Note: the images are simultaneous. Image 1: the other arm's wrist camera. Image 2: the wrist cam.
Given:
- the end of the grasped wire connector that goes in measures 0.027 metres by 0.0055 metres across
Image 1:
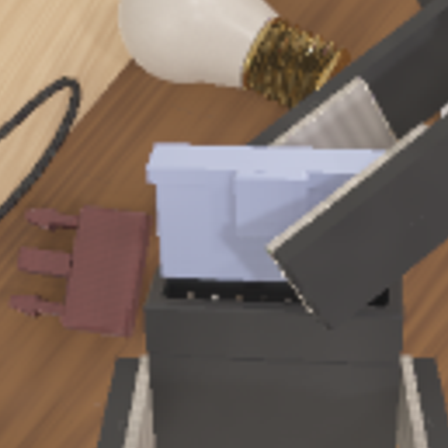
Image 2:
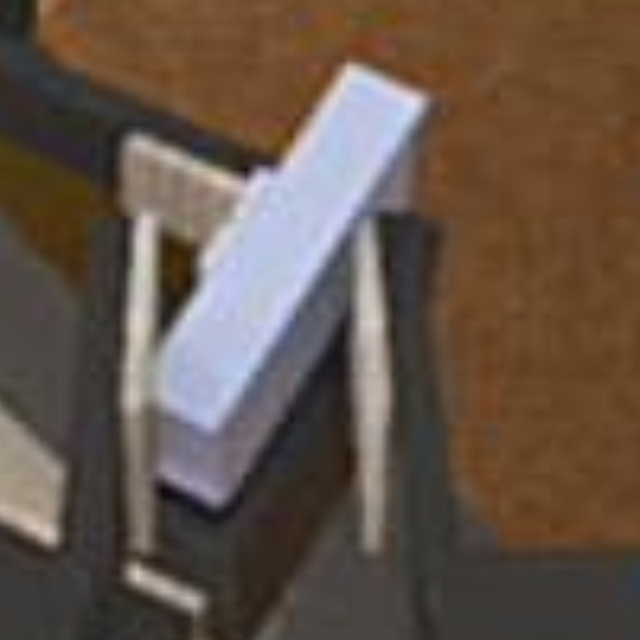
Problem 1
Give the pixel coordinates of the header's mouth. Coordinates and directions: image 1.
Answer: [275, 289]
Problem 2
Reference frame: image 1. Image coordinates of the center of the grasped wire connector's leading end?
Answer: [275, 270]
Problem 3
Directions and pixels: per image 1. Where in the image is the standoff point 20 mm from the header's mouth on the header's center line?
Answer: [274, 141]
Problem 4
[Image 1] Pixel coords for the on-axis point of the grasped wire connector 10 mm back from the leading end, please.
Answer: [274, 197]
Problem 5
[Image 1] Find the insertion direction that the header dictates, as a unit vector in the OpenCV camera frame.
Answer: [0.01, 0.89, 0.47]
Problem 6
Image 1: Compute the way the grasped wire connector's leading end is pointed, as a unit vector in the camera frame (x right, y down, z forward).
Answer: [0.01, 0.89, 0.46]
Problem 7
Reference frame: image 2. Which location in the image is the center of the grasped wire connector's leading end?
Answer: [284, 341]
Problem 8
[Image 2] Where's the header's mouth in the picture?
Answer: [285, 357]
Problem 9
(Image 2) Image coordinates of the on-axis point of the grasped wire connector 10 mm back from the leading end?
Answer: [285, 275]
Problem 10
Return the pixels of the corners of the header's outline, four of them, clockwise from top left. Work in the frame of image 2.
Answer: [340, 198], [409, 230], [224, 528], [152, 490]
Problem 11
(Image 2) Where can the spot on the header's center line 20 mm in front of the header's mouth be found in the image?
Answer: [284, 222]
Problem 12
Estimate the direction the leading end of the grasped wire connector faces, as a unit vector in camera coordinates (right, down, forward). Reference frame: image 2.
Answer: [0.02, 0.62, 0.78]
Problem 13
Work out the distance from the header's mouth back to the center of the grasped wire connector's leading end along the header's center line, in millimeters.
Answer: 3
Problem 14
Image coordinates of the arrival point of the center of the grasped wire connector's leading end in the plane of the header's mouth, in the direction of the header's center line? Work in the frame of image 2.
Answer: [285, 357]
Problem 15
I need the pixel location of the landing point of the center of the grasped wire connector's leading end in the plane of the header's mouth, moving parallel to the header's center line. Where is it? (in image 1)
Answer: [275, 289]
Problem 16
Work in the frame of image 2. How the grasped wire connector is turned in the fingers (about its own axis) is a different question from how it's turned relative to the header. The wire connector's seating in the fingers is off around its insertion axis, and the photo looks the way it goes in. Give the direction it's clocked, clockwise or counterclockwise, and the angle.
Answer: clockwise, 30°
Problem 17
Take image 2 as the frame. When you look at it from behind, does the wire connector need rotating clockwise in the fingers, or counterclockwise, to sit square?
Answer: counterclockwise
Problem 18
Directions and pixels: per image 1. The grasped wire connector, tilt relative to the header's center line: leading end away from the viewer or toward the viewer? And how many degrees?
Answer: 0 degrees
